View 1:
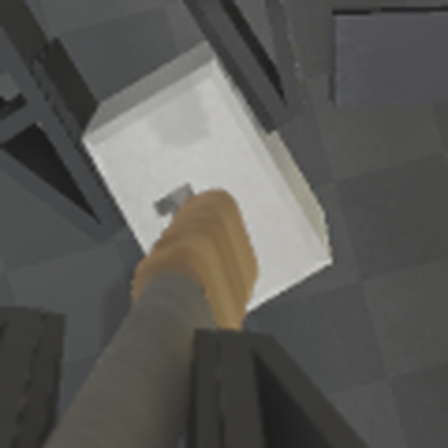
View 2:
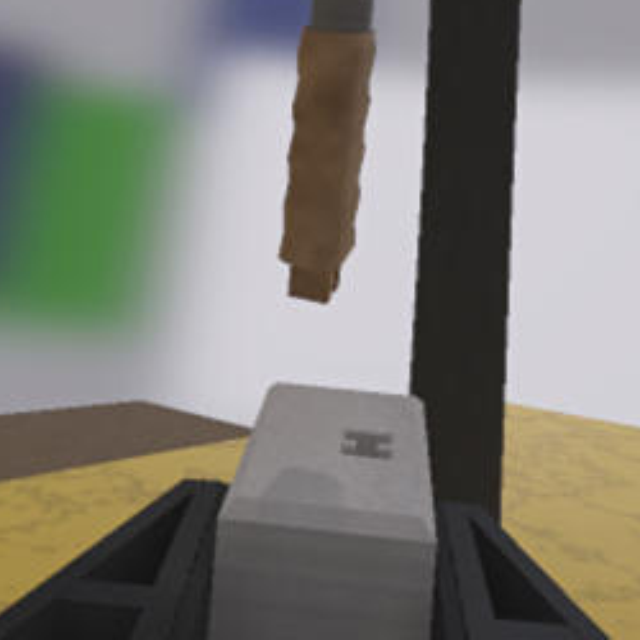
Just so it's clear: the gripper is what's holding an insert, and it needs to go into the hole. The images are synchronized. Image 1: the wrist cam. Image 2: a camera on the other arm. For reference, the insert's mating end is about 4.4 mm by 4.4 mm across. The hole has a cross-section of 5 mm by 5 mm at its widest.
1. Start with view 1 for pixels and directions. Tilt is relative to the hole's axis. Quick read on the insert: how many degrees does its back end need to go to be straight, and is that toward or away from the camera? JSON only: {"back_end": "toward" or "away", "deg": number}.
{"back_end": "away", "deg": 5.5}

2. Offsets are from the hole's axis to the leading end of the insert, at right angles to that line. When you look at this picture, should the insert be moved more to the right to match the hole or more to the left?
left

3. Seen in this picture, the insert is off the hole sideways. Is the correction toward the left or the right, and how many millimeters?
Toward the left, 5.0 mm

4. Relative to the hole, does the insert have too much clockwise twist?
Yes.

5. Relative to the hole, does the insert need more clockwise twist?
No.

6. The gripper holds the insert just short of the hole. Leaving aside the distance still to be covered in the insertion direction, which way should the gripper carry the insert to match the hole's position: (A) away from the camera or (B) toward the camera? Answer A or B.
A

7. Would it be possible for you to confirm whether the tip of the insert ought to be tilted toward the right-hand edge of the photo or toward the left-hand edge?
It ought to be tilted toward the left-hand edge.
